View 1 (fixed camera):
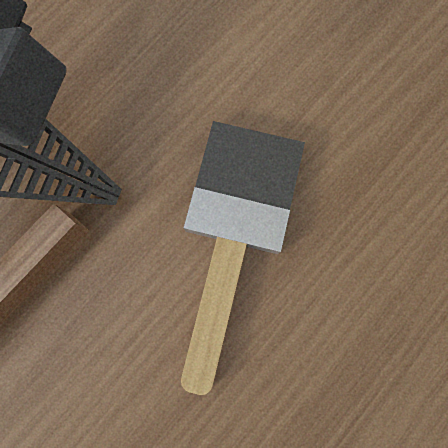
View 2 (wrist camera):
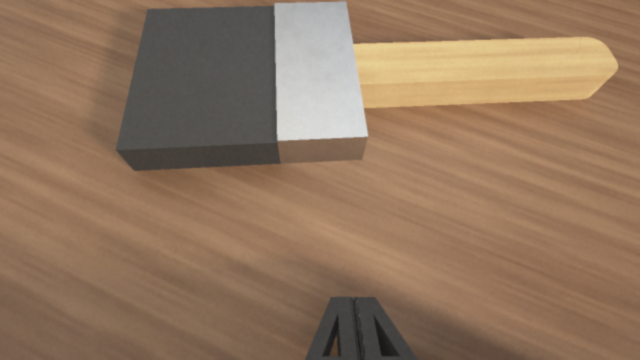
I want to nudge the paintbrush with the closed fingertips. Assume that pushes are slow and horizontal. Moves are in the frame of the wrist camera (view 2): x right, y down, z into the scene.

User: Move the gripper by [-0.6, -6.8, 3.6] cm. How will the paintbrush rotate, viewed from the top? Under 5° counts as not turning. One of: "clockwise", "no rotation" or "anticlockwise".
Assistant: no rotation

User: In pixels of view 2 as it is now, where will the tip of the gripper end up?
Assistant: [326, 67]

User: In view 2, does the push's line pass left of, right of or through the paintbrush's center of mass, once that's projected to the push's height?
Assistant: Through it

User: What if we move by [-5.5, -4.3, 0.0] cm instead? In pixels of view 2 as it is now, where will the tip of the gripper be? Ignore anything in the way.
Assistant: [122, 124]
